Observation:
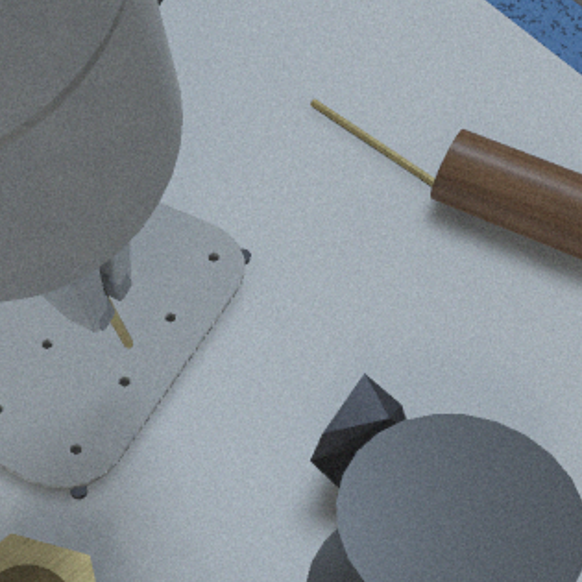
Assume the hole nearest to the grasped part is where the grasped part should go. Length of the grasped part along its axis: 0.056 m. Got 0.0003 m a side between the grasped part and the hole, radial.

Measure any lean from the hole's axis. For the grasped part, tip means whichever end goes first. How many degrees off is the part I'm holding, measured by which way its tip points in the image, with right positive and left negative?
10°

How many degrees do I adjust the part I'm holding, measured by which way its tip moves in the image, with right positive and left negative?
-10°

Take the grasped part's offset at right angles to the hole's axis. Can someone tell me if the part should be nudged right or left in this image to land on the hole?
It should be nudged left.

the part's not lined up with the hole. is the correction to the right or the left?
to the left

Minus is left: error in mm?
2 mm

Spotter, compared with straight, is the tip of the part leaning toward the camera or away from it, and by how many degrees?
Away from the camera, 16°

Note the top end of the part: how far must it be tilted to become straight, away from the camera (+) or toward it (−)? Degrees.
16°

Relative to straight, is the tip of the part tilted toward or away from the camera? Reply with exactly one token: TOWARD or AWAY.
AWAY
